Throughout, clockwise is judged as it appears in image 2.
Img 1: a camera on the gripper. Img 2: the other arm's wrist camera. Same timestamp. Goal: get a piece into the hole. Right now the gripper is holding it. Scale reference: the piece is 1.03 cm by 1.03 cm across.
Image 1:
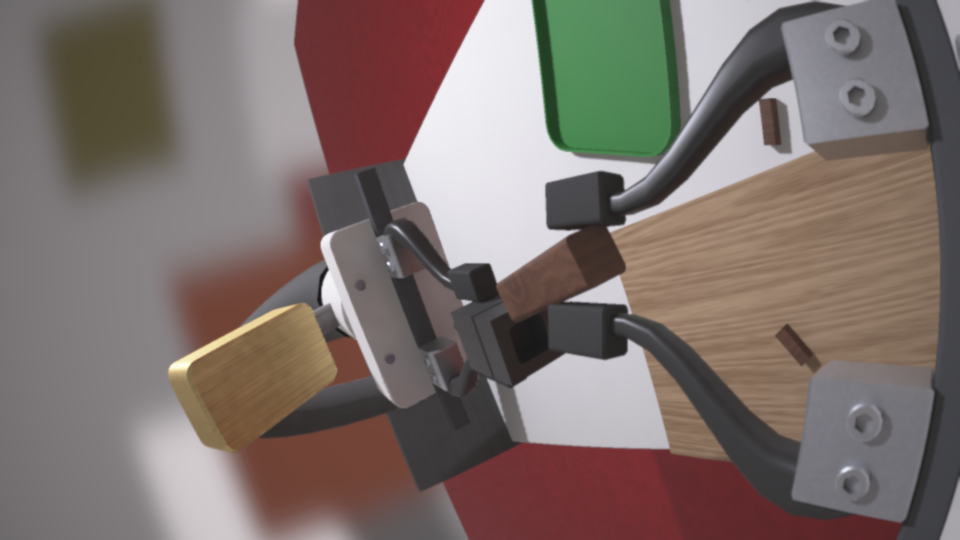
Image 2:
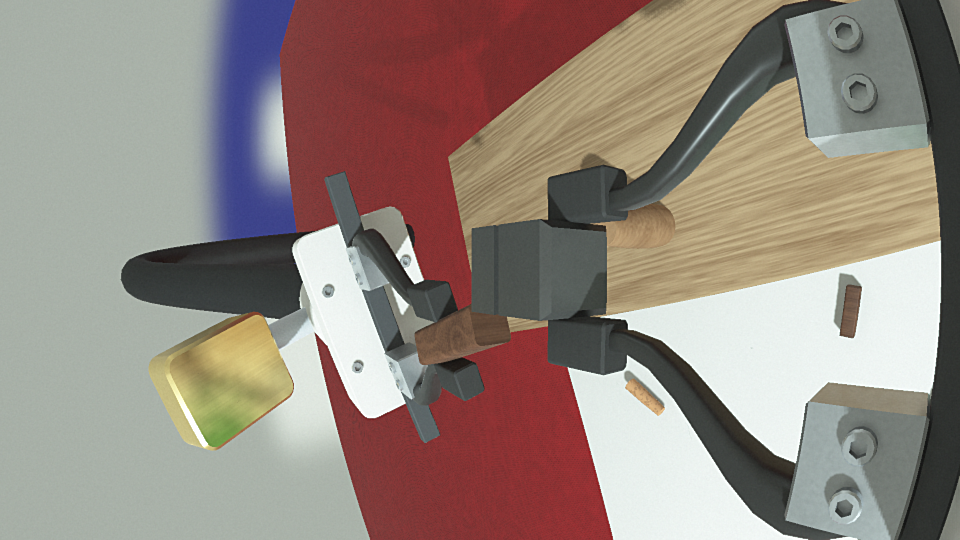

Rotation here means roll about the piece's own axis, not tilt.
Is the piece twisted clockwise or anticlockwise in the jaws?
Clockwise
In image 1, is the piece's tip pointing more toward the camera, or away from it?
Away
